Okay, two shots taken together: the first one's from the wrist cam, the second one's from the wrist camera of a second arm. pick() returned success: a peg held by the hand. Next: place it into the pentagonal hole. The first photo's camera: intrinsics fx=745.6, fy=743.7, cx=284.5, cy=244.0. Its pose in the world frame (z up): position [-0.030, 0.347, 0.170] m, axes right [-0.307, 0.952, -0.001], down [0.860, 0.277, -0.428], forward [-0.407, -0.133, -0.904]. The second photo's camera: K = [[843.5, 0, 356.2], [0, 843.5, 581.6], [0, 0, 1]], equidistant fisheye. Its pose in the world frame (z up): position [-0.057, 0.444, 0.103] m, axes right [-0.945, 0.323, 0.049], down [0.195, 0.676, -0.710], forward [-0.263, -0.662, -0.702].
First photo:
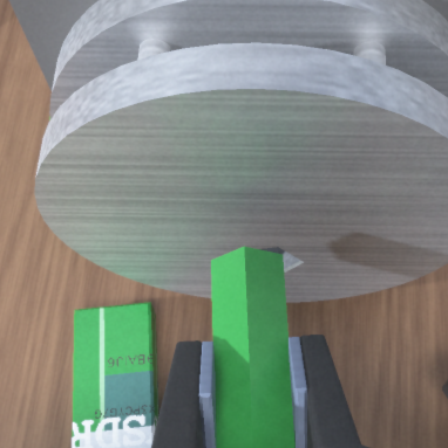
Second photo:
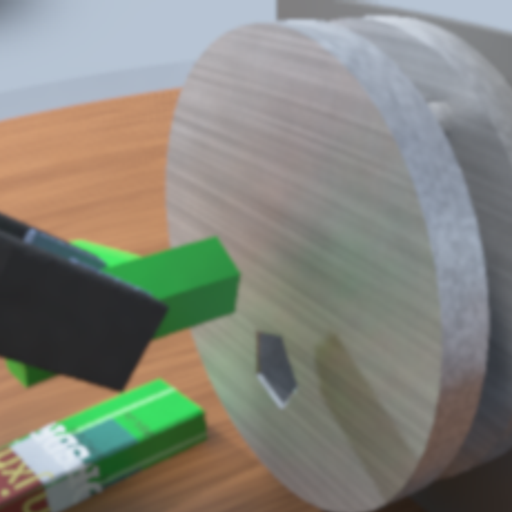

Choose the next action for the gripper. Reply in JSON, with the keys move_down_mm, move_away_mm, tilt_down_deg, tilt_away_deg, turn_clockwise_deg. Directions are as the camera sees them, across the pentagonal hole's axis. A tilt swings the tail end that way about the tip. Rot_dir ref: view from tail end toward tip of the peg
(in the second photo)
{"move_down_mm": 17.0, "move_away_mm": 6.9, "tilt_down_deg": -2, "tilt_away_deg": 4, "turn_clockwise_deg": 21}
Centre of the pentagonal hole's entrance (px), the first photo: (266, 261)
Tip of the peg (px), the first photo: (248, 262)
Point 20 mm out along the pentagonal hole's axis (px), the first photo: (263, 357)
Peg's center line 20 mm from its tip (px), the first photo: (253, 372)
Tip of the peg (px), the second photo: (219, 275)
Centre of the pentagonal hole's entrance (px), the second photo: (274, 367)
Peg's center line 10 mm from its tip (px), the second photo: (163, 292)
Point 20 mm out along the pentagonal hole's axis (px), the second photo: (166, 403)
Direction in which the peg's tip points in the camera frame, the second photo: [0.76, -0.43, 0.49]
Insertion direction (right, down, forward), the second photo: [0.81, -0.38, 0.44]
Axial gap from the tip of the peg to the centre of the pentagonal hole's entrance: 8 mm
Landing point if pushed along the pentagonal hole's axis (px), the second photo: (265, 263)
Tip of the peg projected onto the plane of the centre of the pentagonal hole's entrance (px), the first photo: (249, 220)

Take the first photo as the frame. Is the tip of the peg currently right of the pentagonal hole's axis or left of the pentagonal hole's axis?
Left
